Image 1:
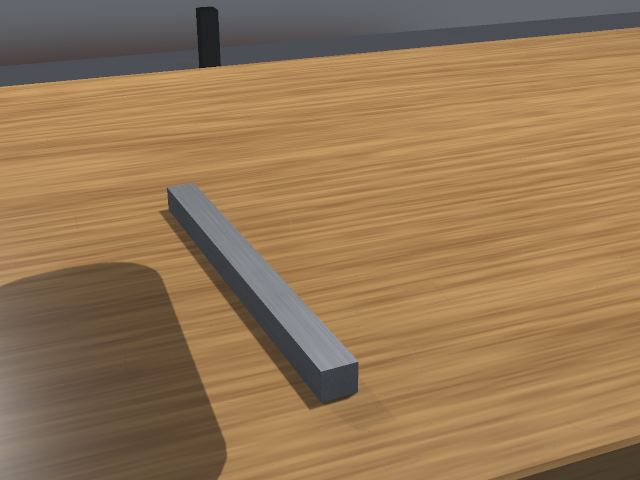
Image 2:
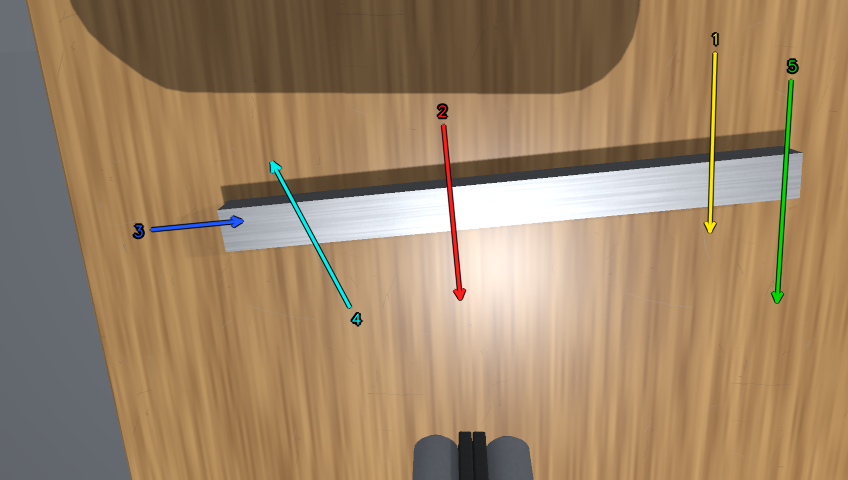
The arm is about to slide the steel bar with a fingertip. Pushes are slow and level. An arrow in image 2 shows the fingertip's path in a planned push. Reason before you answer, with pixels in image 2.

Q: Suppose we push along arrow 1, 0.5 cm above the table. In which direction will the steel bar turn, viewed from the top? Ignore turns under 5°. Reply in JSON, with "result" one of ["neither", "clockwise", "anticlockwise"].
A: Center of mass: (502, 199)
Path: (715, 53) to (710, 231)
Looking along the push, its line passes 8.3 cm left of the center of mass.
Pushing on the left turns it clockwise.
Answer: {"result": "clockwise"}
